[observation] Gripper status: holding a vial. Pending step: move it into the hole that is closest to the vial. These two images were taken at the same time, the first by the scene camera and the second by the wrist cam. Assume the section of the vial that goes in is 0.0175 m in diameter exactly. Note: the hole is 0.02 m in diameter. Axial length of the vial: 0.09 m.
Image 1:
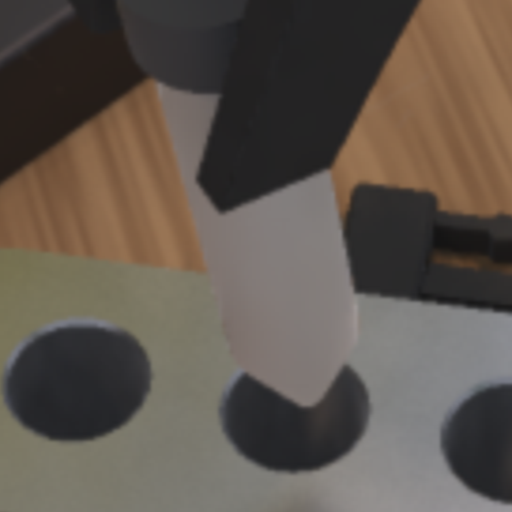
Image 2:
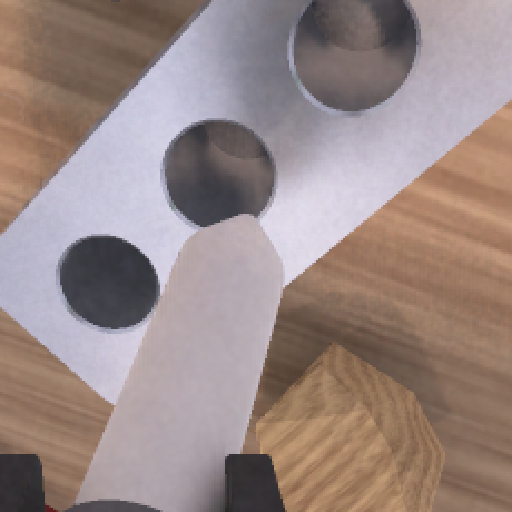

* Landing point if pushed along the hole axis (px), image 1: [310, 451]
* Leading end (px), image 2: [246, 225]

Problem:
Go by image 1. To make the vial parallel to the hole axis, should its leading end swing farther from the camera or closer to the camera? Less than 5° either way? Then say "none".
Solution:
none
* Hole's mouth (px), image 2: [218, 179]
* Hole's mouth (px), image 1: [294, 409]
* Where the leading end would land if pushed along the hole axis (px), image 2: [257, 193]
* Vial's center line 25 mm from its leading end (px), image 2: [219, 306]
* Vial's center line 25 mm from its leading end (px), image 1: [283, 288]
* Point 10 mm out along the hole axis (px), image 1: [293, 368]
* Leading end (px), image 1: [308, 392]

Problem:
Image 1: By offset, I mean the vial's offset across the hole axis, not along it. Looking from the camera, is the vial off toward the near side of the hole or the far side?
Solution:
Near side

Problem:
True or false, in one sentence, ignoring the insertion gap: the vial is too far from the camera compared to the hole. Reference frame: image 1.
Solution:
False, it is not too far from the camera.

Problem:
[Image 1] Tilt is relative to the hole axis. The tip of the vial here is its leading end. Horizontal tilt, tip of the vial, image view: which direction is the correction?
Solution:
Left

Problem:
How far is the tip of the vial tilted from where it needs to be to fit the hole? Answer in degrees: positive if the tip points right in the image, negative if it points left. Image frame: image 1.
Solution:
+6°
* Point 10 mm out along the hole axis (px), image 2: [209, 200]

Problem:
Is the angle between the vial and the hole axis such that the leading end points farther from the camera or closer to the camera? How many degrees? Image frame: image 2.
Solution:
6° closer

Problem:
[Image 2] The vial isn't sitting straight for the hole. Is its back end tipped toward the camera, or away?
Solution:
Away
